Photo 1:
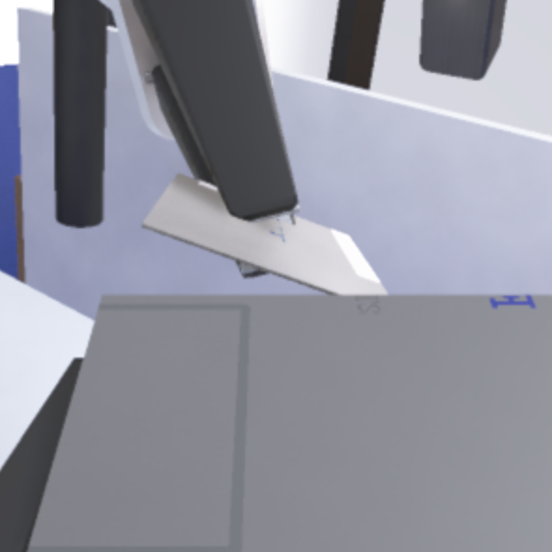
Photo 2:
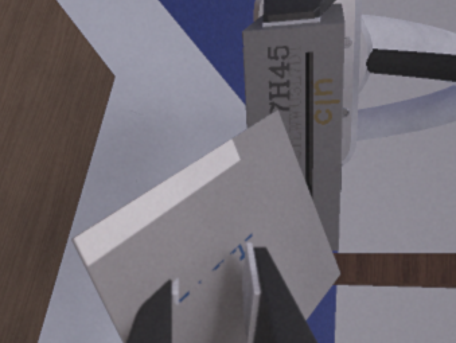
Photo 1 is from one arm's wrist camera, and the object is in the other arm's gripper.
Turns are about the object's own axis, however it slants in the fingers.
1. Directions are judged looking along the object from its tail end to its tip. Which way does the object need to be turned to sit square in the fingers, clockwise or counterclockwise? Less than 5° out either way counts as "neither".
Clockwise
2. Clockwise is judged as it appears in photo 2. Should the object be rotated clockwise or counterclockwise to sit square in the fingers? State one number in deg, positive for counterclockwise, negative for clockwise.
-29
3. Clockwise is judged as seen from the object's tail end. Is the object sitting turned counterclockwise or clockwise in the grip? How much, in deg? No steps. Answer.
Counterclockwise, 29°
